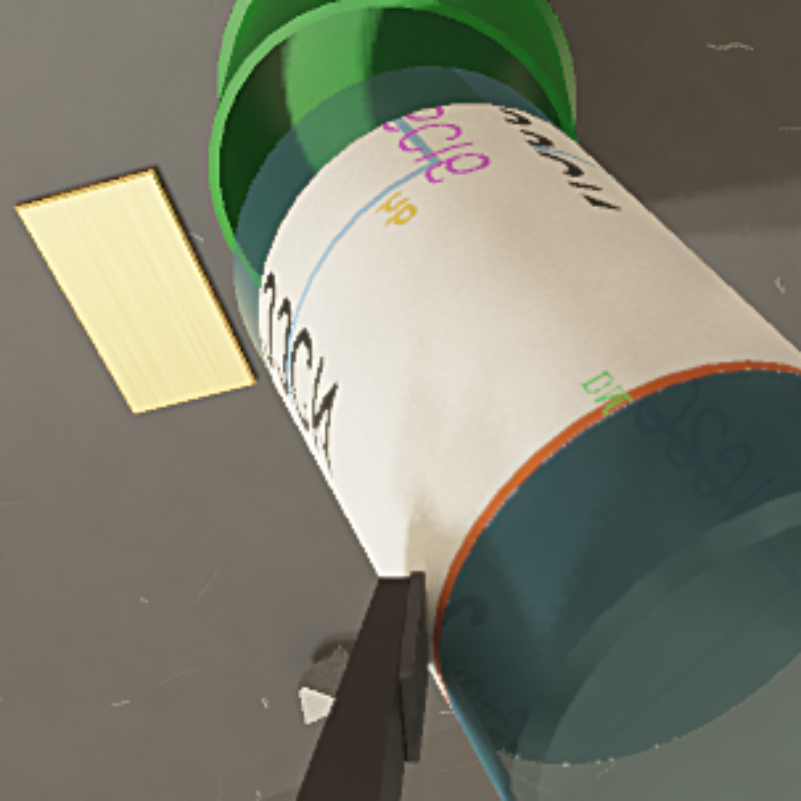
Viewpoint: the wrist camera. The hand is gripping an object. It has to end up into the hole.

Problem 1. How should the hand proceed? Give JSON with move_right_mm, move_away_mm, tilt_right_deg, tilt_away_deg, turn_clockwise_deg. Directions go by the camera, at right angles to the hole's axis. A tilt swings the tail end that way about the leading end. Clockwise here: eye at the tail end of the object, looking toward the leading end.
{"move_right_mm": -2.1, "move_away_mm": -0.7, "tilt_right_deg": -21, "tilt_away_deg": 2, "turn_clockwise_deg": 0}
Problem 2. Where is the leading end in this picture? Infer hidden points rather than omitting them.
(410, 249)
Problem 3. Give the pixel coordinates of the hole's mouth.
(398, 191)
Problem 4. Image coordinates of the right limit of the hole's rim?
(571, 200)
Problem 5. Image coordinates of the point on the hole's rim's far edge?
(397, 343)
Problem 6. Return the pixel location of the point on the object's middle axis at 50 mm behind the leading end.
(542, 420)
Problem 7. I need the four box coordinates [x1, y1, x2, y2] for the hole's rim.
[220, 6, 572, 343]
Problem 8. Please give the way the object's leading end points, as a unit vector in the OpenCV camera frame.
[-0.42, -0.65, 0.63]
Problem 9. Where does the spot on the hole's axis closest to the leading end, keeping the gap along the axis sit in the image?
(397, 244)
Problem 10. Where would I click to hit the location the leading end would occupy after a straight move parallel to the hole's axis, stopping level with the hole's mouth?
(410, 196)
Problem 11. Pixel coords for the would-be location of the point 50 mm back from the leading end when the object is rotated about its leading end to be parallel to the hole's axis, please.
(409, 439)
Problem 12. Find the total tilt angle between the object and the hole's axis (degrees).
20.6°
